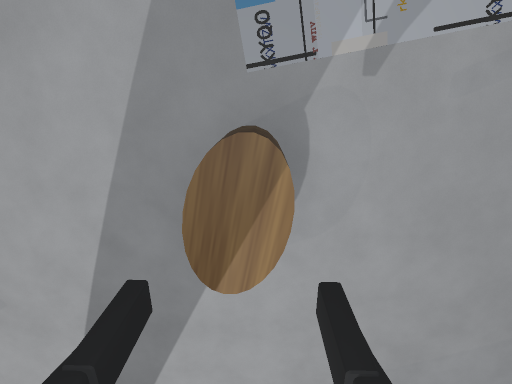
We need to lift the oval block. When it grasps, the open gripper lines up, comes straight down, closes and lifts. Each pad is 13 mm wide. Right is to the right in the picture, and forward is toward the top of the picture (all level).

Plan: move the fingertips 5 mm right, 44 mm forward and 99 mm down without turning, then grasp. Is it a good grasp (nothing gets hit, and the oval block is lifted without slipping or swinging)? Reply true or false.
false

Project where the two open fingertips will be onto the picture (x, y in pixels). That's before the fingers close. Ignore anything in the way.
(206, 142) and (300, 143)
